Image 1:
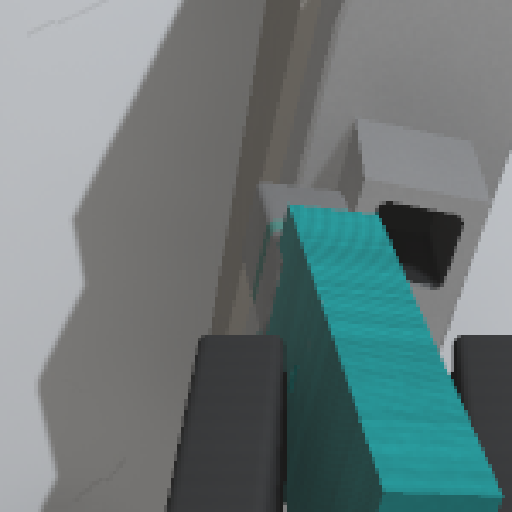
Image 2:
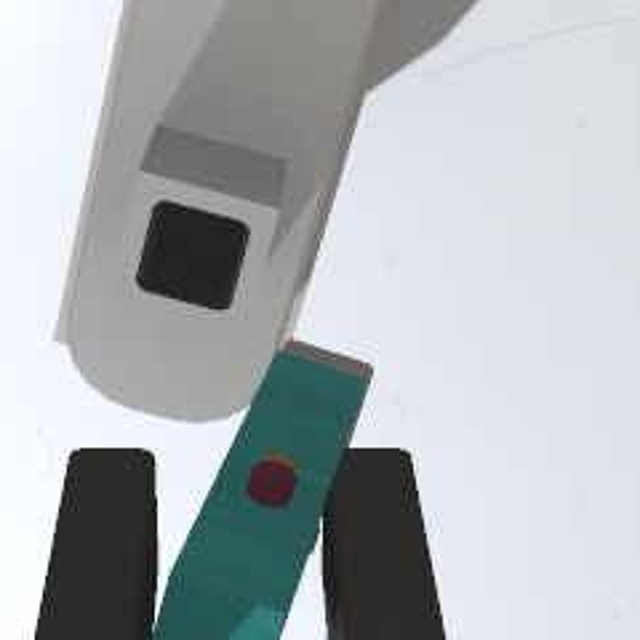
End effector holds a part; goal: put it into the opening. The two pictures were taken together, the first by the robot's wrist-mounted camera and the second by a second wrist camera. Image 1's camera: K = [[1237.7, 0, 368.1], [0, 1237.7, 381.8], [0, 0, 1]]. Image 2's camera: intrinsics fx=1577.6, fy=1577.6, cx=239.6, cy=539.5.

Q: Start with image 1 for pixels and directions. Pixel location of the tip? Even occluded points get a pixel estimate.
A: (291, 224)
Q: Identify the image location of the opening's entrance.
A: (411, 246)
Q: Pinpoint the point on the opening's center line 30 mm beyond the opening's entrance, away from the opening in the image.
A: (440, 398)
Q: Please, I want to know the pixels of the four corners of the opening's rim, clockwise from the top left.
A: (381, 202), (463, 218), (439, 288), (360, 274)
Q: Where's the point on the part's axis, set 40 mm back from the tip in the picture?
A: (370, 465)
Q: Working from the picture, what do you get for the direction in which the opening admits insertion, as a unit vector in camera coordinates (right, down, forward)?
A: [-0.07, -0.60, 0.80]
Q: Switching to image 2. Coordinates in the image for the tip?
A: (319, 389)
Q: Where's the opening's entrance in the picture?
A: (192, 256)
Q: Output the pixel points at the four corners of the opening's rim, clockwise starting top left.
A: (157, 200), (249, 225), (226, 310), (137, 286)
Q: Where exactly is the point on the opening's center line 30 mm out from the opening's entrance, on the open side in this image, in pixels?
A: (160, 377)
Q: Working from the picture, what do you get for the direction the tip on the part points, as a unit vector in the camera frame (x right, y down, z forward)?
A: [0.21, -0.50, 0.84]
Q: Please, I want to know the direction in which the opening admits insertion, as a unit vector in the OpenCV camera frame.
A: [0.07, -0.52, 0.85]
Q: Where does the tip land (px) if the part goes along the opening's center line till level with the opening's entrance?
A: (322, 345)
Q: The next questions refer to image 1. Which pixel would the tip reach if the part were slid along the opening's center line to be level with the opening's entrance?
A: (289, 176)
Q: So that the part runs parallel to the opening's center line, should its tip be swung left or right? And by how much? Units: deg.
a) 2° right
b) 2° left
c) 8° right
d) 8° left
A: c
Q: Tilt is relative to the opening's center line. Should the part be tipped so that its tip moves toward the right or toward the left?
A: Its tip should move toward the right.
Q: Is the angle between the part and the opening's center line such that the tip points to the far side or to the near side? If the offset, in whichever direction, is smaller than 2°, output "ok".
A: ok
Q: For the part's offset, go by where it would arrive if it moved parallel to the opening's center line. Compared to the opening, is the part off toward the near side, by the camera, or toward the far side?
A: Toward the near side, 11.4 mm.
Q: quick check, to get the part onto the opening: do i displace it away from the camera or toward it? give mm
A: away from the camera, 11.4 mm
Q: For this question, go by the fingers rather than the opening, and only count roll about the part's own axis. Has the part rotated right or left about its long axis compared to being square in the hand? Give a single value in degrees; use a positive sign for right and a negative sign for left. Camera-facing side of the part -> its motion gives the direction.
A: 14
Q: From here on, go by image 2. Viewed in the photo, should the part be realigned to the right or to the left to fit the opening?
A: Left
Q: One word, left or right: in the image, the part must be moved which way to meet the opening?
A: left
